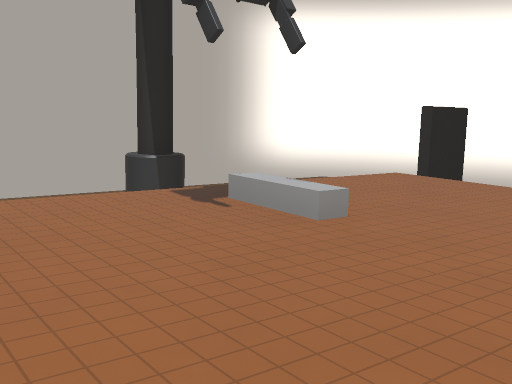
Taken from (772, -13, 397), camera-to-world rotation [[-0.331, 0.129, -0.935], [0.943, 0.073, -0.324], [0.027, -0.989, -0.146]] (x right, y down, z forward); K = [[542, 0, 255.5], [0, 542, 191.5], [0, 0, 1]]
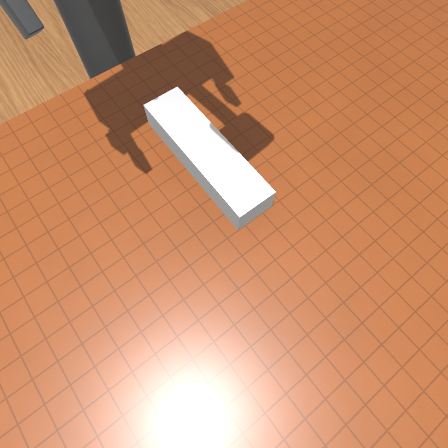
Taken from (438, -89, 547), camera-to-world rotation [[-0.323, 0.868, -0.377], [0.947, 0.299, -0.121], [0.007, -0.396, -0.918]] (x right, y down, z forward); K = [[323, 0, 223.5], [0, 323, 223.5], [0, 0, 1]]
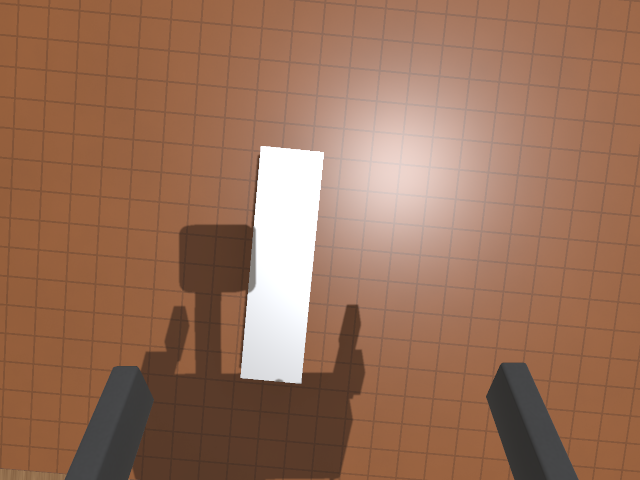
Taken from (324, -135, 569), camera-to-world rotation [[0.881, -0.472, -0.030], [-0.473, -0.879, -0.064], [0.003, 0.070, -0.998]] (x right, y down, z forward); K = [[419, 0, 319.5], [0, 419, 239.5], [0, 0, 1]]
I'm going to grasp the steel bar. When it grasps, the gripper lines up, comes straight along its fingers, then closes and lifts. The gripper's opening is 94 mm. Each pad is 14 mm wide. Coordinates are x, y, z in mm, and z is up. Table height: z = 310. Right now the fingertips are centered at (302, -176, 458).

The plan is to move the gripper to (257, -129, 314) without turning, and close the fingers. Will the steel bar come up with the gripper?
No.

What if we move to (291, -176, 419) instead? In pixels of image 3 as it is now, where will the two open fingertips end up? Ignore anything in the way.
(164, 353) and (421, 350)

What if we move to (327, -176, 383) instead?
(263, 288) and (473, 287)

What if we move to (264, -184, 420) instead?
(107, 408) and (365, 405)

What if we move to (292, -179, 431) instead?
(157, 371) and (436, 368)

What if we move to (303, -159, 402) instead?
(185, 289) and (418, 287)

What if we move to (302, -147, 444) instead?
(117, 280) and (429, 277)
